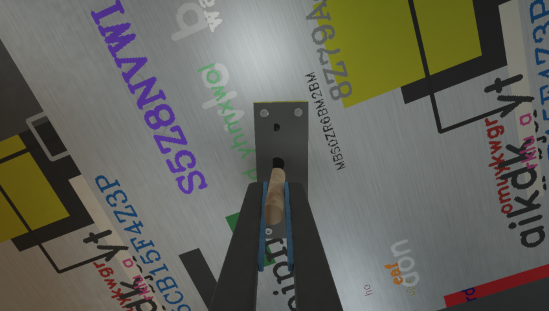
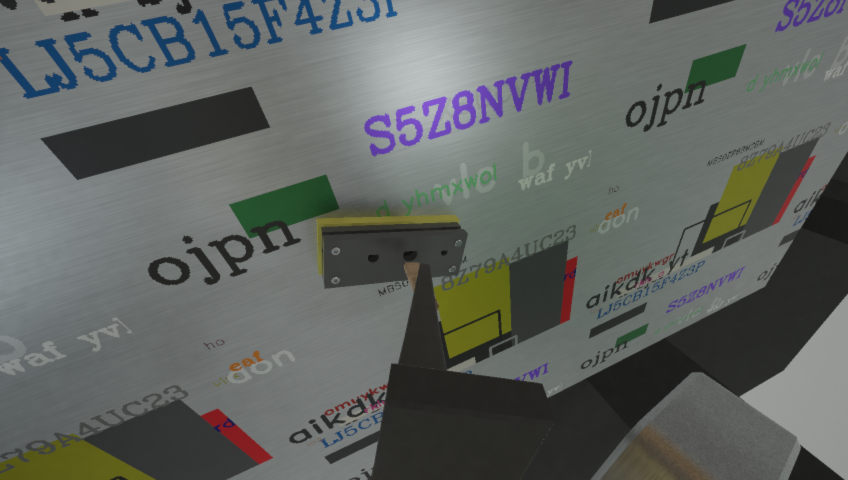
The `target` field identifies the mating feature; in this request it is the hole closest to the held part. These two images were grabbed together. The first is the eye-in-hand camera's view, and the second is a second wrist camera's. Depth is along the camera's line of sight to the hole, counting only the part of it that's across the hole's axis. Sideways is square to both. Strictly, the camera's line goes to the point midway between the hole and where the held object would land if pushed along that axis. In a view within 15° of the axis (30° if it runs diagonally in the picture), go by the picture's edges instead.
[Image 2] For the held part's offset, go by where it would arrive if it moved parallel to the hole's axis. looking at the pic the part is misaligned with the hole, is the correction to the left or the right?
to the right

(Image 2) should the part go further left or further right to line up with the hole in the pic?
further right

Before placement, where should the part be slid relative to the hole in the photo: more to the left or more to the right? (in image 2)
It should be slid more to the right.

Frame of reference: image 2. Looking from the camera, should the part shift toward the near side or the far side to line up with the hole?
Far side

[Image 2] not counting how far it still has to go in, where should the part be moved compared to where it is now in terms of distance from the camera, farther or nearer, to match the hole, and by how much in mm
farther, 2 mm

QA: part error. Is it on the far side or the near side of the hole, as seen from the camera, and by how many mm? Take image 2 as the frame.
Near side, 2 mm

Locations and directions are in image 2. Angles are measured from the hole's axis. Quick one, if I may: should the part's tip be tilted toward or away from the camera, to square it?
Toward

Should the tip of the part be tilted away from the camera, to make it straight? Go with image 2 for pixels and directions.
No
